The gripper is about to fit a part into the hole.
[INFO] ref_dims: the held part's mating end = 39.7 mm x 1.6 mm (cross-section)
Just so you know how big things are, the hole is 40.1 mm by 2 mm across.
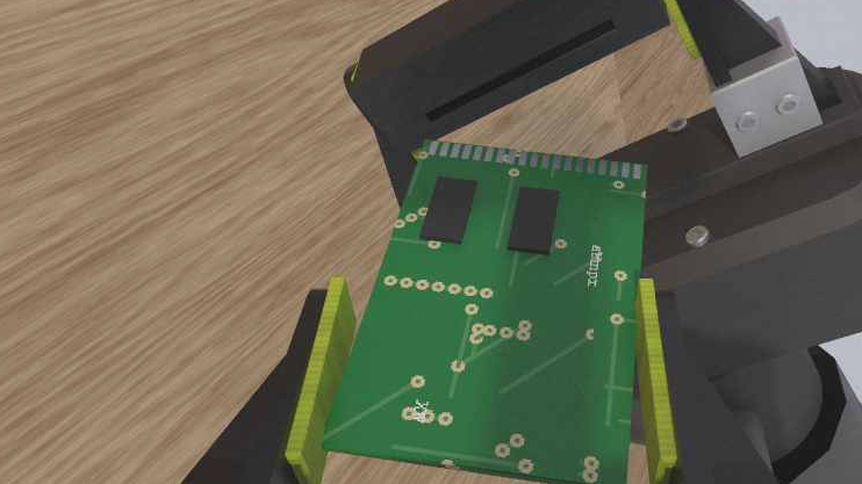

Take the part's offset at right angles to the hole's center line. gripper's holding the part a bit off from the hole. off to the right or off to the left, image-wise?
to the right
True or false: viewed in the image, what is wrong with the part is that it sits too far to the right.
True
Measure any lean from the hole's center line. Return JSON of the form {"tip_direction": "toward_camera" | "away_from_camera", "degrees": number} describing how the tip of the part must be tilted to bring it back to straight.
{"tip_direction": "away_from_camera", "degrees": 5}
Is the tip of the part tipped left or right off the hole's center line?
Right
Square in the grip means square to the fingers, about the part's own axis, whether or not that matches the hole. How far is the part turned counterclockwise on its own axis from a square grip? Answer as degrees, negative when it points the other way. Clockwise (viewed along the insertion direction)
-2
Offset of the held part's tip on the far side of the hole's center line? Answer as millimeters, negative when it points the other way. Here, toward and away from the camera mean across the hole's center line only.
6.3
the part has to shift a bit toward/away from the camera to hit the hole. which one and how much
toward, 6.3 mm
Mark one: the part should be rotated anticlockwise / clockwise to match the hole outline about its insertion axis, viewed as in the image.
anticlockwise
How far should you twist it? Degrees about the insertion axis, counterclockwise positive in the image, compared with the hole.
+32
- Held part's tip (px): (535, 154)
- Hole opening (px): (515, 74)
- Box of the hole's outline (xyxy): [424, 20, 615, 122]
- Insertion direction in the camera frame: [0.01, -0.72, 0.69]
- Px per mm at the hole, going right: 5.4
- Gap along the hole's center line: 15.6 mm
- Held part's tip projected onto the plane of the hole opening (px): (535, 104)
